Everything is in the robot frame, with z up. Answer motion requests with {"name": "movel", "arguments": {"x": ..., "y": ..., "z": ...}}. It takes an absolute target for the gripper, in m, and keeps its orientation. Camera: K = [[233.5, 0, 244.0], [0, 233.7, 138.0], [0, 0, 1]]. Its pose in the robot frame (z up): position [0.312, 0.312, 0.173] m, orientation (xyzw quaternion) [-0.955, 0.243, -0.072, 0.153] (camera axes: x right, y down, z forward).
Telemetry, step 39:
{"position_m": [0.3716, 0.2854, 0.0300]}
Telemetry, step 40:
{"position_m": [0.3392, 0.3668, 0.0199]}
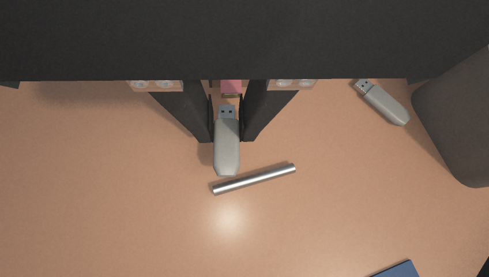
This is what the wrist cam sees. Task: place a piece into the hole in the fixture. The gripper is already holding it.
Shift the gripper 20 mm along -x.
{"name": "movel", "arguments": {"x": 0.3192, "y": 0.3668, "z": 0.0199}}
